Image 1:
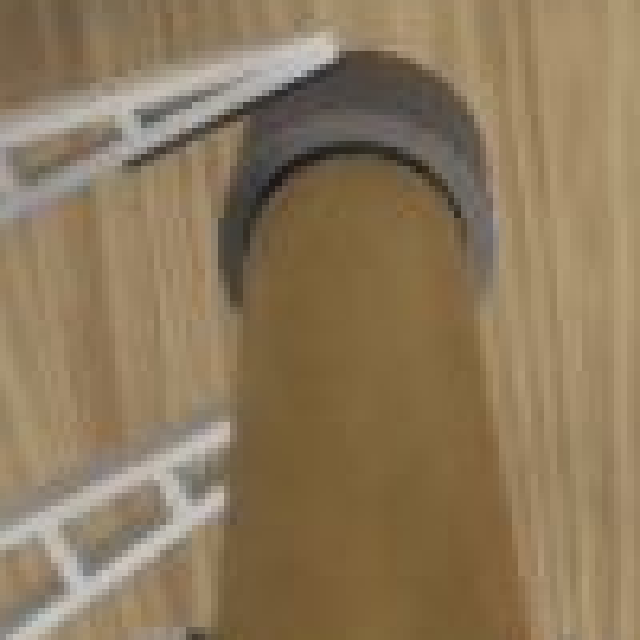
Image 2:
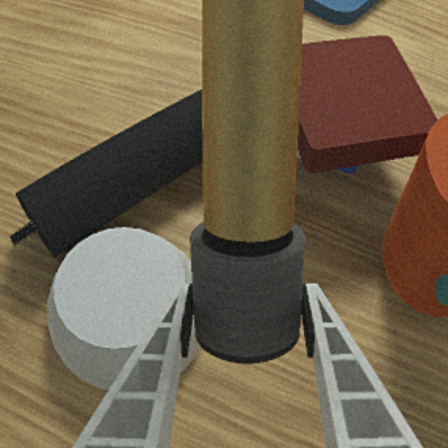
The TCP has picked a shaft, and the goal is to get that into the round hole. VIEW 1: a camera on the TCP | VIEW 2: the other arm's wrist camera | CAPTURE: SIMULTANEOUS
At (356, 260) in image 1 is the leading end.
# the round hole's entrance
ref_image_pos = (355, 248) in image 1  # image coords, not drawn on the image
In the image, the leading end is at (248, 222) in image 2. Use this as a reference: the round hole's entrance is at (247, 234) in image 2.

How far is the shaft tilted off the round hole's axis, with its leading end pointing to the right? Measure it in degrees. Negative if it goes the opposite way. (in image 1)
-2
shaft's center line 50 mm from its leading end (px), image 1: (364, 462)
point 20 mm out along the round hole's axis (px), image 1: (349, 316)
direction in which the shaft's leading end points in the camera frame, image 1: [-0.03, -0.43, 0.90]
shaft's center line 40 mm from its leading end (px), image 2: (252, 42)
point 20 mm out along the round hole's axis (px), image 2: (247, 150)
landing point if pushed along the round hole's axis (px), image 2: (248, 234)
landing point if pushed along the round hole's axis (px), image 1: (357, 250)
